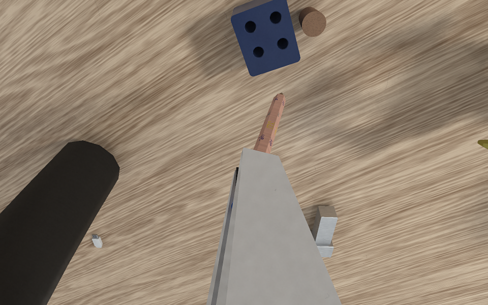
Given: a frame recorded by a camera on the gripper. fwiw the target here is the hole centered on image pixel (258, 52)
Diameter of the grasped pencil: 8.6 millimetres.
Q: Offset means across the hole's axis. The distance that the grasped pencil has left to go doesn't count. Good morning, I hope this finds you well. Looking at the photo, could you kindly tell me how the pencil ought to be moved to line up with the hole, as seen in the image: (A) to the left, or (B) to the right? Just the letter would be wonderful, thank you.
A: A

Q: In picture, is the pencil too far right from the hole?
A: Yes

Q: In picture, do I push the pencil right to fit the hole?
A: No

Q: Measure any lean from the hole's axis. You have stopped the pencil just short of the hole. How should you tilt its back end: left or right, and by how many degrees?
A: Right, 12°

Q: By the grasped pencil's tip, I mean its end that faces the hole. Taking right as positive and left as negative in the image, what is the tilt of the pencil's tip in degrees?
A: 12°

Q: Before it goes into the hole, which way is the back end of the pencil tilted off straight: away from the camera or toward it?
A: The back end is tilted 3° toward the camera.

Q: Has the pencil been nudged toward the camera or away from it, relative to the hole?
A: Away from it
